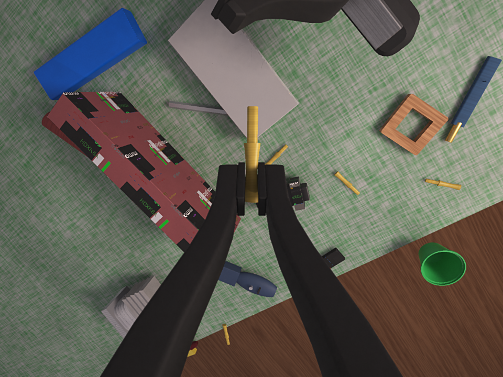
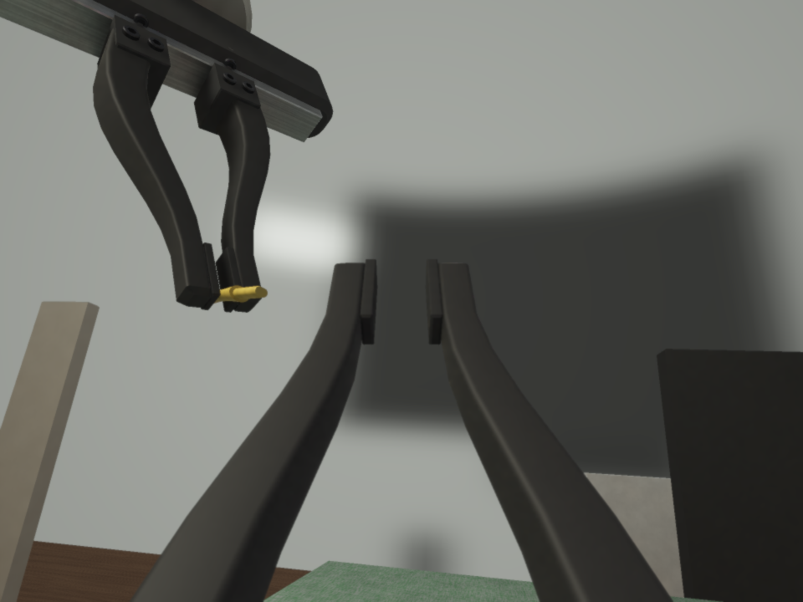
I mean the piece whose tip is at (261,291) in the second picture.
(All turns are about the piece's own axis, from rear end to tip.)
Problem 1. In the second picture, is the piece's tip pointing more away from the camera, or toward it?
toward
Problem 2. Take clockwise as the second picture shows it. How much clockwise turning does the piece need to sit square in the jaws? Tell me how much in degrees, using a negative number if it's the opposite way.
-18
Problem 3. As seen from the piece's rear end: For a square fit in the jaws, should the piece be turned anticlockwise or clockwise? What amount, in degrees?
clockwise, 18°
